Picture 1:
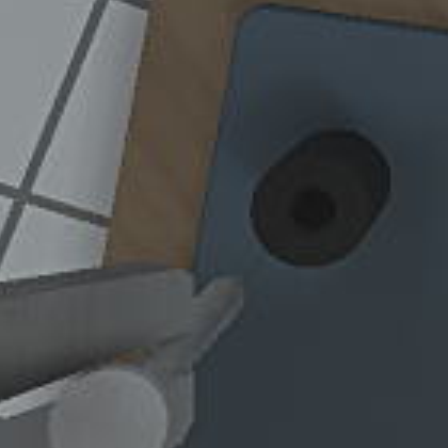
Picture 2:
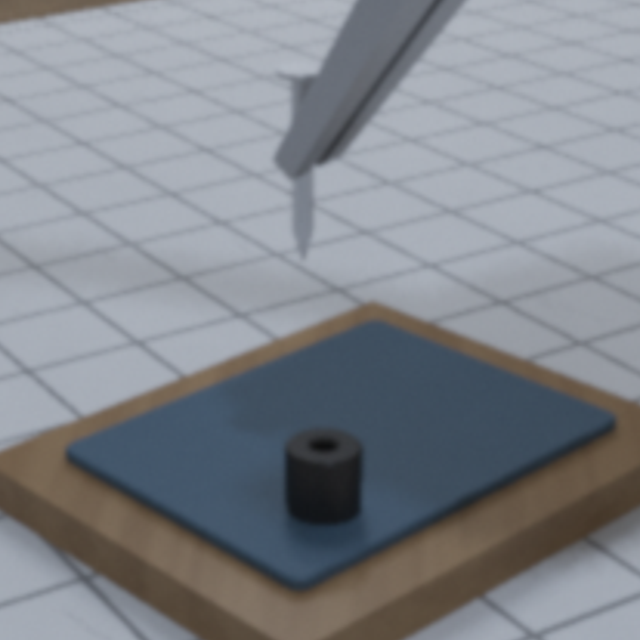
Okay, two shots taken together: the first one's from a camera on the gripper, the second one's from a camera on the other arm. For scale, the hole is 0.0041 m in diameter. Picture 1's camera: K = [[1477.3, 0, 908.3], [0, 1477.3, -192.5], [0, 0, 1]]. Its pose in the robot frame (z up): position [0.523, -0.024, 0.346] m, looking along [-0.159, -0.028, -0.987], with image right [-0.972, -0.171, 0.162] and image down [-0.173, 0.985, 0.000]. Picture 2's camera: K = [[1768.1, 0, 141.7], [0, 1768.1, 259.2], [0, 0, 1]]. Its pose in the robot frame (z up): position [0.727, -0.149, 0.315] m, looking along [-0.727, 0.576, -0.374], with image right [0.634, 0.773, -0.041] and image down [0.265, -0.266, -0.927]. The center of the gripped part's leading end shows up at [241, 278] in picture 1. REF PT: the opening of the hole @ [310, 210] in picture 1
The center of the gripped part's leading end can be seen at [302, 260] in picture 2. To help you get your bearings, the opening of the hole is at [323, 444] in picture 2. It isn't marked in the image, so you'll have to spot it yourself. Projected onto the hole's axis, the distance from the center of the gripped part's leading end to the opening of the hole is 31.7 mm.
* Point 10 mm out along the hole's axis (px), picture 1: [286, 238]
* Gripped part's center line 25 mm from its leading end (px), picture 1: [134, 396]
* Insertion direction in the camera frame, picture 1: [-0.16, 0.00, 0.99]
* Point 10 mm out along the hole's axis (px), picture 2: [323, 387]
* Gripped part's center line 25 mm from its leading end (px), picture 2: [301, 98]
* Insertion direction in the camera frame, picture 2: [0.04, 0.93, 0.37]
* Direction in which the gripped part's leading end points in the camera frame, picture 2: [0.04, 0.93, 0.37]
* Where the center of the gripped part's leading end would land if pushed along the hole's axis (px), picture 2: [304, 448]
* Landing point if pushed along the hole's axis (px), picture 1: [327, 183]

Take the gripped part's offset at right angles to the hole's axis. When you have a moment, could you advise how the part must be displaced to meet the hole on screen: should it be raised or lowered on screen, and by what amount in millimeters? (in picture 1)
Lowered, 2.8 mm

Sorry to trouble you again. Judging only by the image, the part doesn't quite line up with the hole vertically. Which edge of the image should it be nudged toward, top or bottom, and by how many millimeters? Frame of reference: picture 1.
Bottom, 2.8 mm

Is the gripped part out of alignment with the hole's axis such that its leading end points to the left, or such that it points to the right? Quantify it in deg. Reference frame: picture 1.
0°
